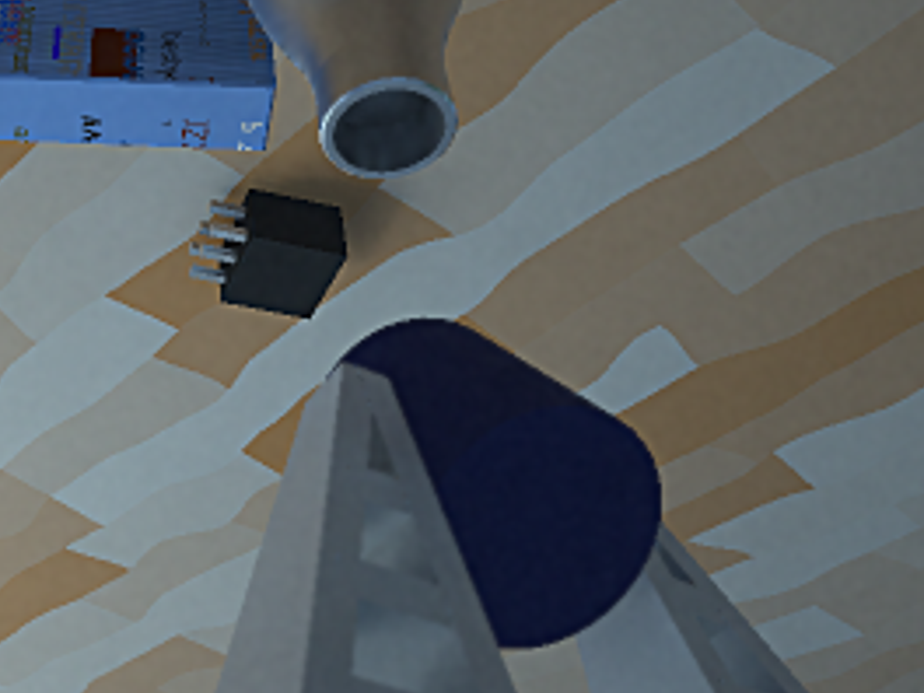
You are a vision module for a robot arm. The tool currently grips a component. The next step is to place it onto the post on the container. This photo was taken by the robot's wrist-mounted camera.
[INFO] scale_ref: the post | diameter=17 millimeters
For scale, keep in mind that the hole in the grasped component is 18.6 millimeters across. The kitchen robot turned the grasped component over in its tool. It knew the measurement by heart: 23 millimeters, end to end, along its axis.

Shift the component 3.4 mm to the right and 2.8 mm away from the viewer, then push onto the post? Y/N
No. Tilt the component's back end 23° to the left and 26° away from the viewer, pivoting on its leading end. Then make that move, and guide it straight on.
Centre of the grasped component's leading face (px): (411, 421)
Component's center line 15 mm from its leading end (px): (492, 488)
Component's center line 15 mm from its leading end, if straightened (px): (434, 557)
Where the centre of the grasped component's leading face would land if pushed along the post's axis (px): (358, 121)
